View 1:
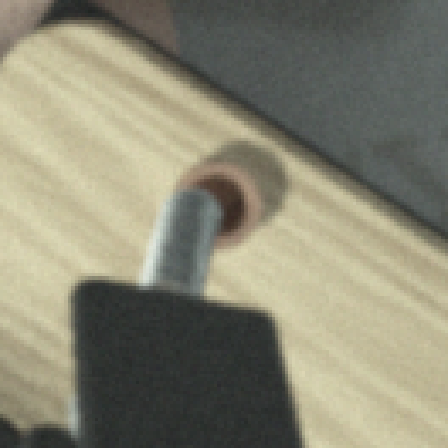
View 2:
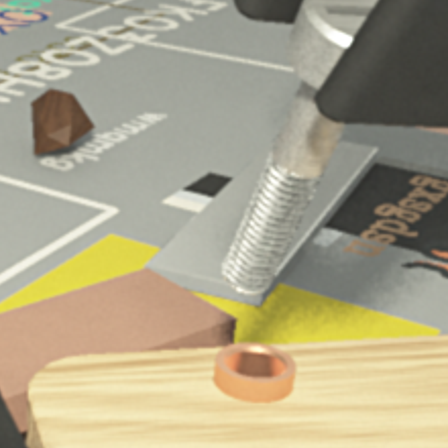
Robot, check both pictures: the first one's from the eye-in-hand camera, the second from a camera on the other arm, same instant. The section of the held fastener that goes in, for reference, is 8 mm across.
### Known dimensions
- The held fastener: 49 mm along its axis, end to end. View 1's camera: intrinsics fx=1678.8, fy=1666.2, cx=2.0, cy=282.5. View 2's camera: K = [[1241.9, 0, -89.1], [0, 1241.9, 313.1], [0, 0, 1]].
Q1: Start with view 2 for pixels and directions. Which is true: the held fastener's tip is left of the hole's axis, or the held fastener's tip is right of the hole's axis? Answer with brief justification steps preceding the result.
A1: Tip at (245, 276), hole at (255, 362)
Gap along the axis ≈ 16.2 mm
Pushed straight in, it lands at (235, 366)
Its miss has a component of 19.7 px left
Scale that way ≈ 6.41 px/mm
Offset = 19.7 / 6.41 = 3.1 mm
Final answer: Left

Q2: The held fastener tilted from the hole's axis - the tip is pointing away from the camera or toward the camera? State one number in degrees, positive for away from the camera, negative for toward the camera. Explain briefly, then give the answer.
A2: If it were straight, the held fastener would be seen about 64° from end-on
It's seen about 47° from end-on
Its tail end leans 64 - 47 = 17° toward the camera, so its tip points away from the camera
Final answer: +17

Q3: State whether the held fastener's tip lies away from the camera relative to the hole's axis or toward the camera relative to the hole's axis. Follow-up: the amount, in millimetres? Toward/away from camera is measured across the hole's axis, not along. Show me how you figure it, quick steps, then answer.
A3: Tip at (245, 276), hole at (255, 362)
Gap along the axis ≈ 16.2 mm
Pushed straight in, it lands at (235, 366)
Its miss has a component of 7.0 px toward the camera
Scale that way ≈ 3.06 px/mm
Offset = 7.0 / 3.06 = 2.3 mm
Final answer: 2.3 mm toward

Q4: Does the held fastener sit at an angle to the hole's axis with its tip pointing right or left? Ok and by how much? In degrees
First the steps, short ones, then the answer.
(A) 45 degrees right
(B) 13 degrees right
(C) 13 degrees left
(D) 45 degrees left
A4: Tip at (245, 276)
30 mm back along its center line: (312, 128)
If it were straight, that would be at (268, 89)
The difference has a component of 48.8 px right
At about 7.41 px/mm, that's 48.8 / 7.41 = 6.6 mm
Its tail end leans asin(6.6 / 30) = 13° that way, so its tip points left
Final answer: C

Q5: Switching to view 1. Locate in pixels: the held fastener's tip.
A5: (191, 213)

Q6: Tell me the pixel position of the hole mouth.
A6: (216, 207)

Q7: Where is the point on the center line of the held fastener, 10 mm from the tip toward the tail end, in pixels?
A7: (181, 249)

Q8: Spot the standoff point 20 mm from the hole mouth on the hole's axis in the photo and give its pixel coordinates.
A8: (219, 225)

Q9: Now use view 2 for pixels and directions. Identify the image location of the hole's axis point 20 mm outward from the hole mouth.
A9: (269, 250)

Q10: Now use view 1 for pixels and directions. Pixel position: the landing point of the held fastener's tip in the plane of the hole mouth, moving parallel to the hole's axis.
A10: (190, 199)
